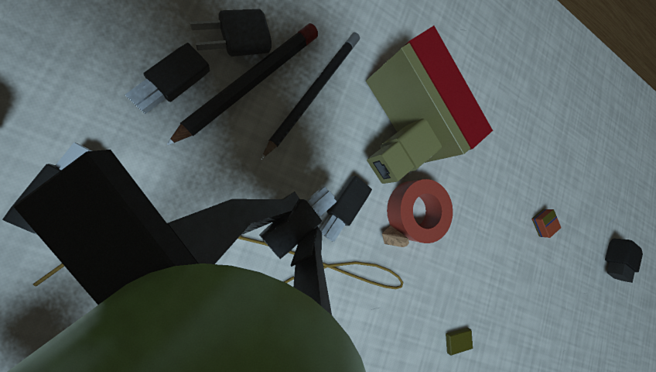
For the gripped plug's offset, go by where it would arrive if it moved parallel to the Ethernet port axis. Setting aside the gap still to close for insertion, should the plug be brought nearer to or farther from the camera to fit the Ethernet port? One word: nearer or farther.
farther
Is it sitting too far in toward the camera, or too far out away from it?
Too far in toward the camera
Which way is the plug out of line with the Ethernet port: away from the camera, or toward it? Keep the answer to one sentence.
It is out of line toward the camera.
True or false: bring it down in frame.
True
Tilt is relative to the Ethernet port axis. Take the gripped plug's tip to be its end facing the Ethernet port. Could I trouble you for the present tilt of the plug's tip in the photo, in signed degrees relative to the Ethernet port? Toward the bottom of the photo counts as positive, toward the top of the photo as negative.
-3°
